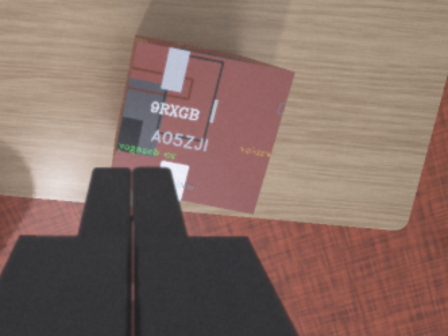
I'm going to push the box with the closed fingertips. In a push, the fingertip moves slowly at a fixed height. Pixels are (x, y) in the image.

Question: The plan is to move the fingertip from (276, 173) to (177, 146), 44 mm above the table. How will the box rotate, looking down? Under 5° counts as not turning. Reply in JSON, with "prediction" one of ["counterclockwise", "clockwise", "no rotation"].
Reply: {"prediction": "clockwise"}
